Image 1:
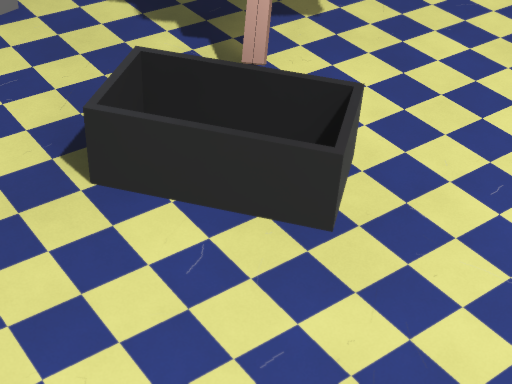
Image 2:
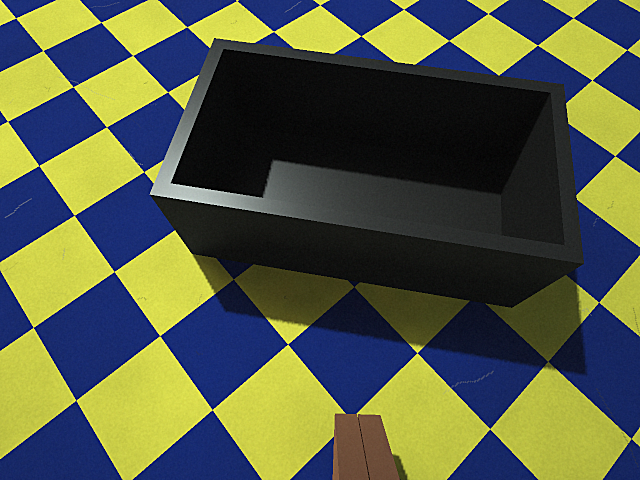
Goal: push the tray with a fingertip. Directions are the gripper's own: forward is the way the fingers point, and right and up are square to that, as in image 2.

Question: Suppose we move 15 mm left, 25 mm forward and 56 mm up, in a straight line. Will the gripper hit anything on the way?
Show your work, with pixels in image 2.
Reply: Path of the gripper's tip: (355, 456) to (303, 223)
Height above the table: 11 mm to 15 mm
After 43 mm, a finger hits the tray at (339, 252).
Answer: Yes
